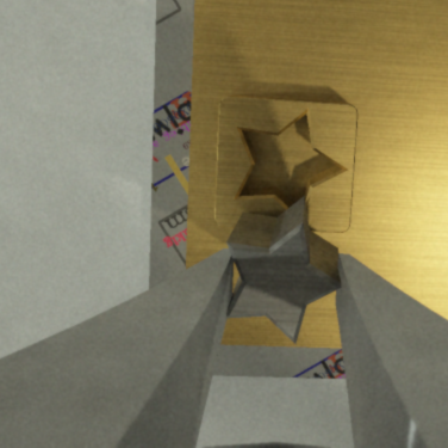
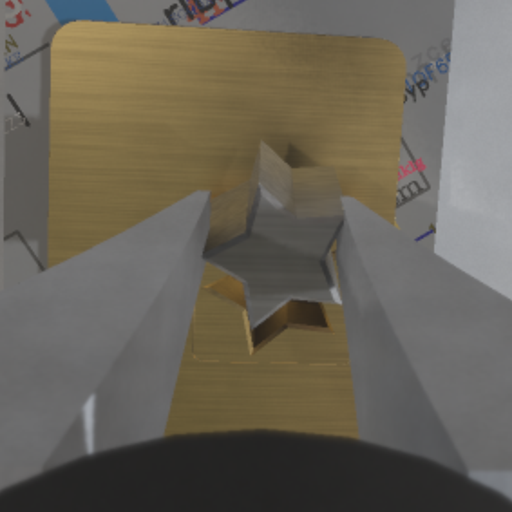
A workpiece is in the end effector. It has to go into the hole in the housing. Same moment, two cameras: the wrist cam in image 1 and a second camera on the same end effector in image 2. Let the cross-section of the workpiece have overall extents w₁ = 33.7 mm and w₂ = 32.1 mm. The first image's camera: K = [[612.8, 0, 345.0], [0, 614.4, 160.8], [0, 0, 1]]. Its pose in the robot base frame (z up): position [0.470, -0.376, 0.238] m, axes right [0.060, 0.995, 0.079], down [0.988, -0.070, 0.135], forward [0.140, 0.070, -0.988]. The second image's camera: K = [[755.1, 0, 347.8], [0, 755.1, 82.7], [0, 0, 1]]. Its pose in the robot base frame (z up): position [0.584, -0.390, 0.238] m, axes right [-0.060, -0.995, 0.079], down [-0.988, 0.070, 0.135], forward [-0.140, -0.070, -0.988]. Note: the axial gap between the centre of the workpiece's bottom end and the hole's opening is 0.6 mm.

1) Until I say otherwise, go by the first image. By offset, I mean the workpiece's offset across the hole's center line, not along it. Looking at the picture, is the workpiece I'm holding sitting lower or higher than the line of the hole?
lower

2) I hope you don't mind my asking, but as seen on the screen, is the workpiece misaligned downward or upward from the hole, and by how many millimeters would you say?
Downward, 26.2 mm

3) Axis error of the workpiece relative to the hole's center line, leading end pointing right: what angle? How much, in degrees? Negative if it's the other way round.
1.2

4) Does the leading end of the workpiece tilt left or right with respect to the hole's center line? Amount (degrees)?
right, 1.2°

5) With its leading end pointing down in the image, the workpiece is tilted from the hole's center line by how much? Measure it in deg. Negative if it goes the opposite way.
1.3
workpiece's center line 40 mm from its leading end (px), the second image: (280, 255)
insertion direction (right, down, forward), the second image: [-0.08, -0.14, 0.99]
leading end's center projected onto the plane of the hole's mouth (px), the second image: (278, 199)
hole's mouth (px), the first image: (286, 166)
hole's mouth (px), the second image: (277, 290)
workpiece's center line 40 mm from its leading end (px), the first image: (279, 281)
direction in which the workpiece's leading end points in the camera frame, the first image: [-0.06, -0.11, 0.99]
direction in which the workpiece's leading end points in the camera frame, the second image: [-0.10, -0.16, 0.98]
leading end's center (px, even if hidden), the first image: (284, 244)
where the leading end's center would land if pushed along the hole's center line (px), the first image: (285, 243)
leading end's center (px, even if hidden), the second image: (278, 199)
